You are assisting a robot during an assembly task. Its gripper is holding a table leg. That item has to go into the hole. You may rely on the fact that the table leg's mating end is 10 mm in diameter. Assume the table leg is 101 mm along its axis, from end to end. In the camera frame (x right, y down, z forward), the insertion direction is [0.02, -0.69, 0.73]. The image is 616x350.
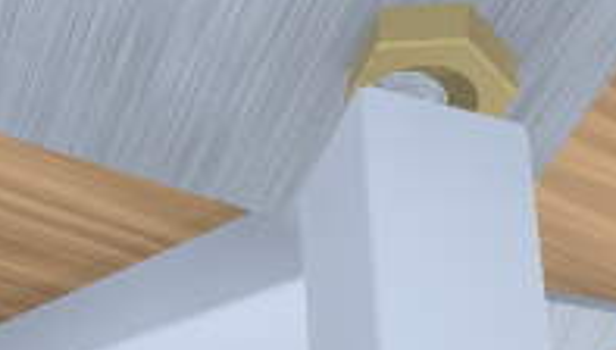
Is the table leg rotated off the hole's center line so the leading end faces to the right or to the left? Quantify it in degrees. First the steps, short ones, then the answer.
Leading end at (405, 98)
30 mm back along its center line: (422, 299)
If it were straight, that would be at (392, 292)
The difference has a component of 31.0 px to the right
At about 9.49 px/mm, that's 31.0 / 9.49 = 3.3 mm
Its tail end leans asin(3.3 / 30) = 6° that way, so its leading end points to the left
=> Left, 6°
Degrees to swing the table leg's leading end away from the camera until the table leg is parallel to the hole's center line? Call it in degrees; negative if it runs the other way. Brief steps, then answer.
If it were straight, the table leg would be seen about 43° from end-on
It's seen about 45° from end-on
Its tail end leans 45 - 43 = 2° further from the camera, so its leading end points nearer to the camera
=> 2
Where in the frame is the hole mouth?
(431, 100)
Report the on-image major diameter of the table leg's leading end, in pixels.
79 px
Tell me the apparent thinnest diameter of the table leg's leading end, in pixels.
55 px
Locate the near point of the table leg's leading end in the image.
(407, 70)
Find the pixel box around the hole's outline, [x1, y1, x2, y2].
[383, 64, 478, 133]
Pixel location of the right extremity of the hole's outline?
(478, 103)
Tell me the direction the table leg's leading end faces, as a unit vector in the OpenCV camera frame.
[-0.09, -0.72, 0.69]
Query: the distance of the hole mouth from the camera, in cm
16.9 cm
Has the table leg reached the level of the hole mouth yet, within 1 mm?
Yes
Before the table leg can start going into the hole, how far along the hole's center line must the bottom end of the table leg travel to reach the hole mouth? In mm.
0.7 mm
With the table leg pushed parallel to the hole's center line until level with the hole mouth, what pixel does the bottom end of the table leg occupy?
(406, 94)
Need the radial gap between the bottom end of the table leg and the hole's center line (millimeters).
3.1 mm
